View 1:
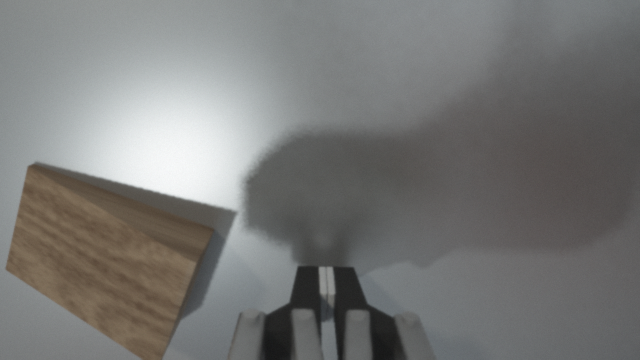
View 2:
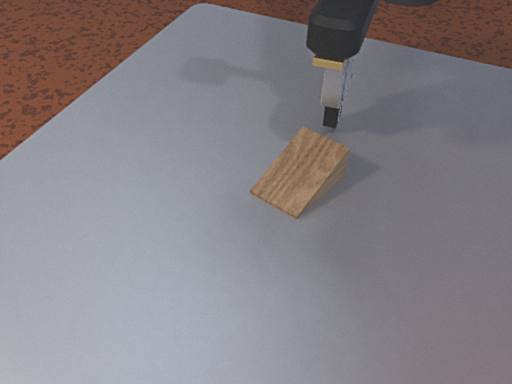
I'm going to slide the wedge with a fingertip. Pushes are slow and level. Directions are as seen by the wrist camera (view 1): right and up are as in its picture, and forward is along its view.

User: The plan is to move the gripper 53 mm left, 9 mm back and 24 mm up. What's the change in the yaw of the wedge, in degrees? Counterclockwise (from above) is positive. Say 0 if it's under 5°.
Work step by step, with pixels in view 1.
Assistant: The push goes from (325, 280) to (172, 216).
In view 1, it goes mostly left.
The center of mass is at (124, 267).
The push's line passes above the center of mass.
Pushing left, above the center of mass, turns it counterclockwise.
Answer: 32

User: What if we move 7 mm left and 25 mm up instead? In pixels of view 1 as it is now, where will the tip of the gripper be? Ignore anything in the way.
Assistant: (304, 213)

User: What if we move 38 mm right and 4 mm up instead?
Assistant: (429, 268)

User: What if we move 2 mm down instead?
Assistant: (325, 285)
